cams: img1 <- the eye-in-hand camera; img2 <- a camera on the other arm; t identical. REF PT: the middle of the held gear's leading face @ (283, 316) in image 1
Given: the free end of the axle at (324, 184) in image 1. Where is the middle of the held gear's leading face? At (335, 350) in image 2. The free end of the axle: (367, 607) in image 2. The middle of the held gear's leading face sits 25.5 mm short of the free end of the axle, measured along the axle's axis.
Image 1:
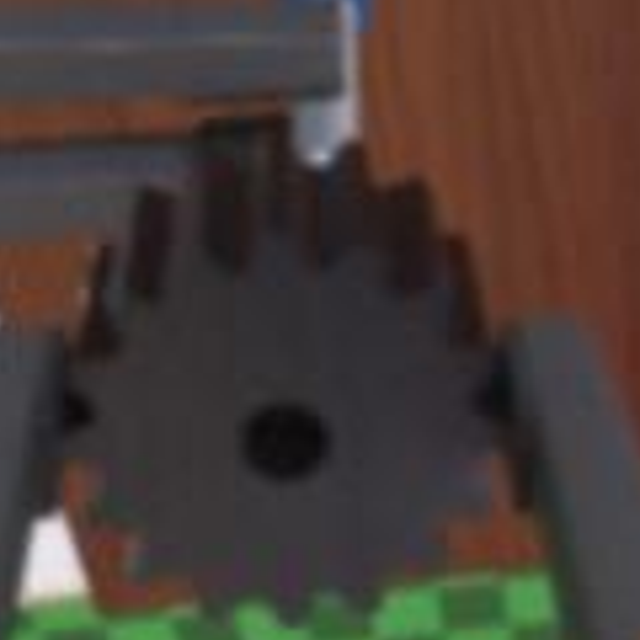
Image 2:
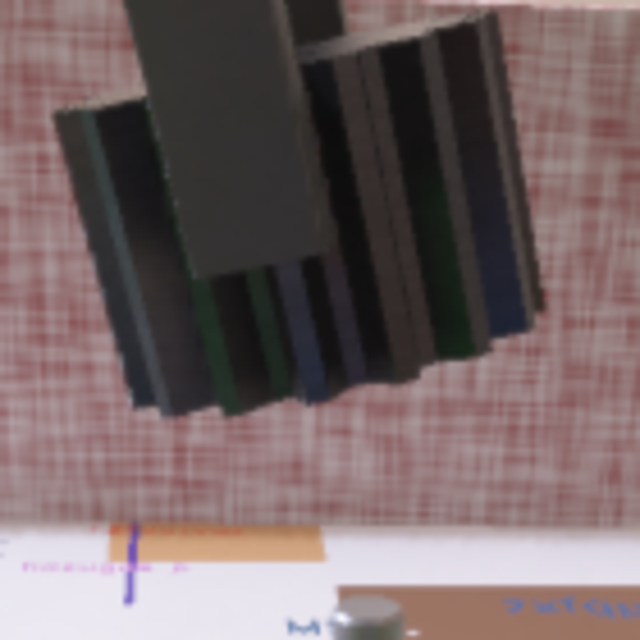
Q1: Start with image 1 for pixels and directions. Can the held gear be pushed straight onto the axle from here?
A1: No. Tilt the held gear's rear end 12 deg to the far side, pivoting on its leading end. Move the held gear 3.8 mm right and 2.5 mm to the far side. Then slide it straight on.
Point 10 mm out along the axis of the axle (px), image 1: (324, 241)
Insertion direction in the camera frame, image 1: [0.00, -0.63, 0.77]
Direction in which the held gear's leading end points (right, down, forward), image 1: [-0.02, -0.46, 0.89]
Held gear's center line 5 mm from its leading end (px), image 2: (322, 293)
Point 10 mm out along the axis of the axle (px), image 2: (367, 507)
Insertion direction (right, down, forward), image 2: [0.00, 0.89, 0.46]
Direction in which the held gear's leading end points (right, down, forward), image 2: [0.21, 0.89, 0.41]
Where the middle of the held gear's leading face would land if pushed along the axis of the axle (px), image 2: (337, 622)
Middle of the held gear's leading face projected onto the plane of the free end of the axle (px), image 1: (287, 163)
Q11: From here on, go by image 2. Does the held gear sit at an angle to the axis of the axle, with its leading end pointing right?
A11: Yes
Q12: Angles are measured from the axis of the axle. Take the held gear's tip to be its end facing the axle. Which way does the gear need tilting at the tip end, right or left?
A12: Left
